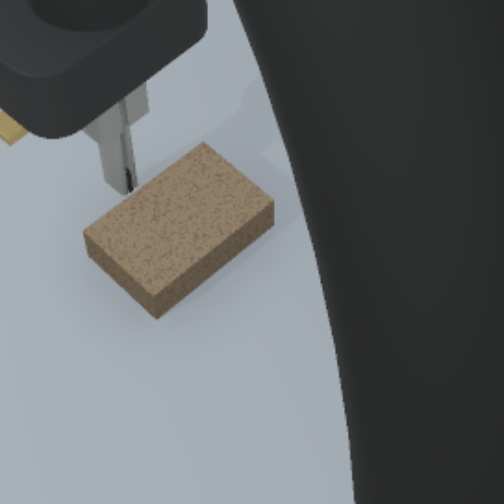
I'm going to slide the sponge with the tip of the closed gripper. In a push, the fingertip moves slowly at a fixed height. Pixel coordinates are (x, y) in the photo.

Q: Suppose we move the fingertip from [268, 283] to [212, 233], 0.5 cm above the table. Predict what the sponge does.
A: It slides, and turns counterclockwise by about 15° (seen from above).
